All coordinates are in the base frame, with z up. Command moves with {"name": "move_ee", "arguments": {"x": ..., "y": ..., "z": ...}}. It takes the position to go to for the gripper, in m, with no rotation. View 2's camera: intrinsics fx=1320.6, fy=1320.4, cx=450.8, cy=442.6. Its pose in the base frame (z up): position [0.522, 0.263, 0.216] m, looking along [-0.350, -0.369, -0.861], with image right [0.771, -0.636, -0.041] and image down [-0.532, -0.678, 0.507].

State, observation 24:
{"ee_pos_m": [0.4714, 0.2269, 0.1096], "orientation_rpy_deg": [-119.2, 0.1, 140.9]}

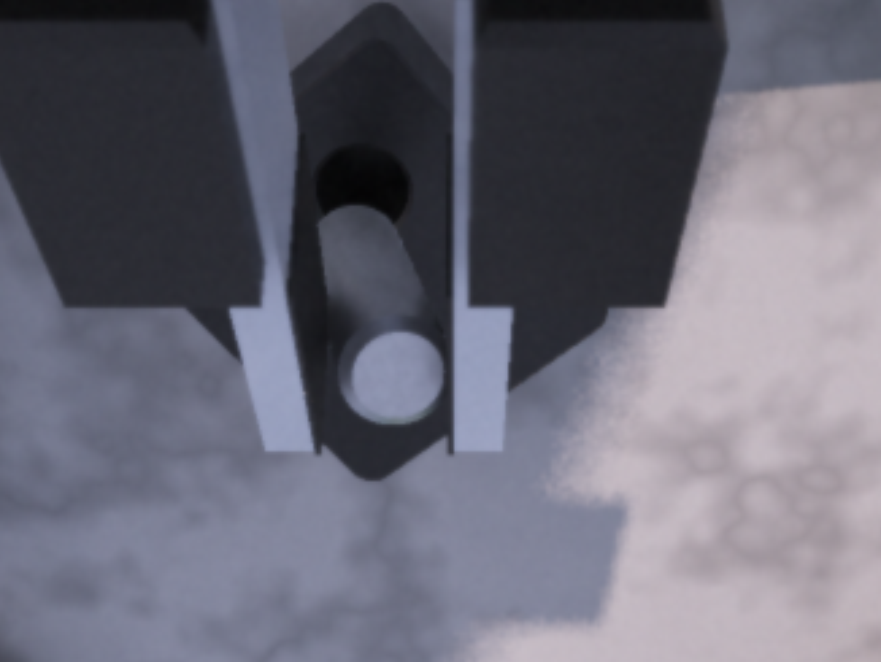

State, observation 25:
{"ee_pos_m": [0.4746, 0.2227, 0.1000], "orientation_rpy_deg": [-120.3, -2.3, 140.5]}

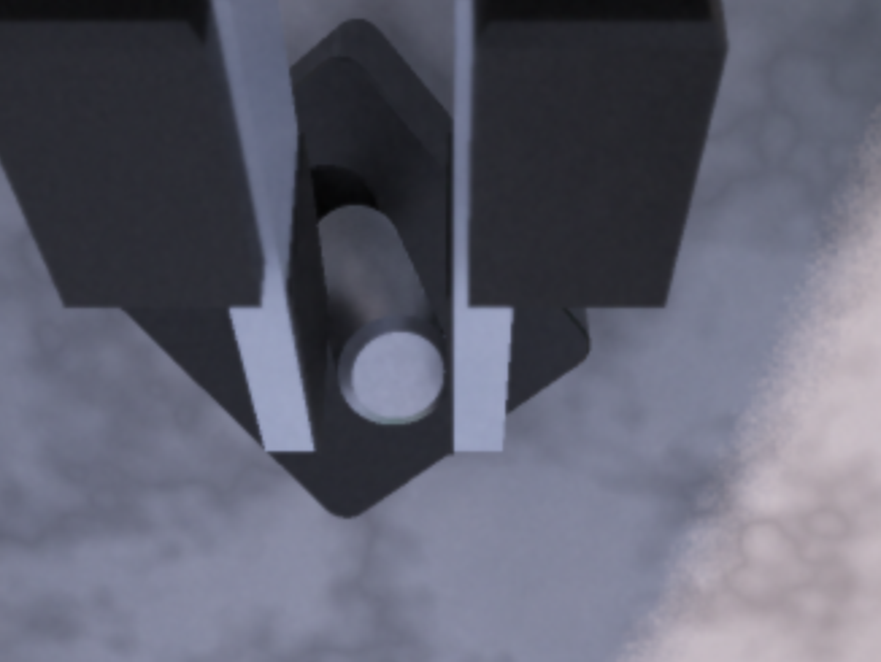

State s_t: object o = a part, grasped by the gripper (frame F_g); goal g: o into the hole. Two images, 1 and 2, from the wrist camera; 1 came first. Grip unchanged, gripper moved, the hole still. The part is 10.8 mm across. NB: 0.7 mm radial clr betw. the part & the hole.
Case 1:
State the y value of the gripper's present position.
0.2227 m
